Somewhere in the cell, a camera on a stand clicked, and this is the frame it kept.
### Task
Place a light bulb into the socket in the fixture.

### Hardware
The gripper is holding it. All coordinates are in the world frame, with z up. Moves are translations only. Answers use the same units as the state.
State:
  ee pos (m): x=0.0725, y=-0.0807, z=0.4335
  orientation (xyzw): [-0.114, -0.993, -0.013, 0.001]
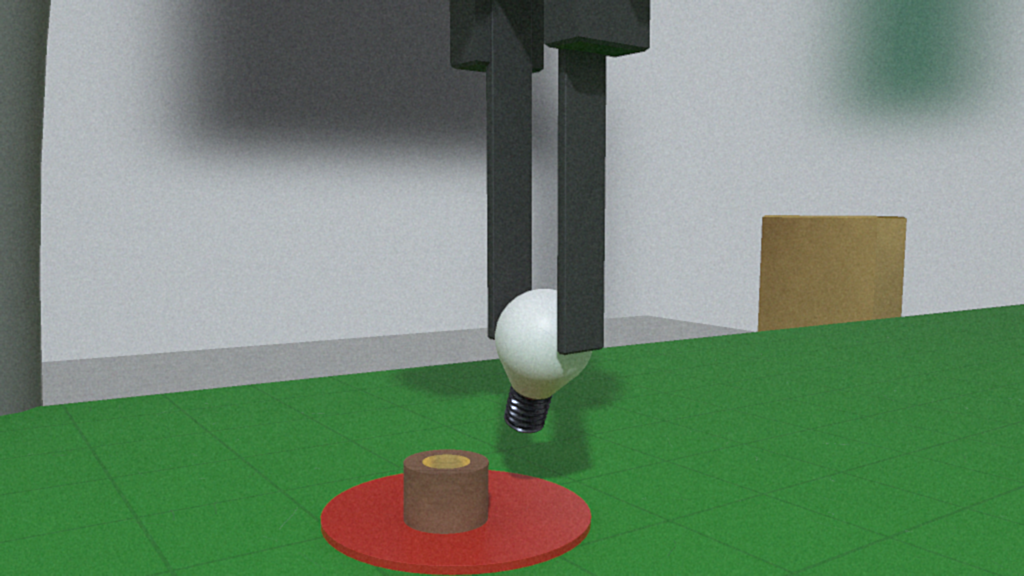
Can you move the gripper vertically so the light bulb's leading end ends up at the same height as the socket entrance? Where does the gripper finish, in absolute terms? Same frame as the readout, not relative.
x=0.0725, y=-0.0807, z=0.4254

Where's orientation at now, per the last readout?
[-0.114, -0.993, -0.013, 0.001]
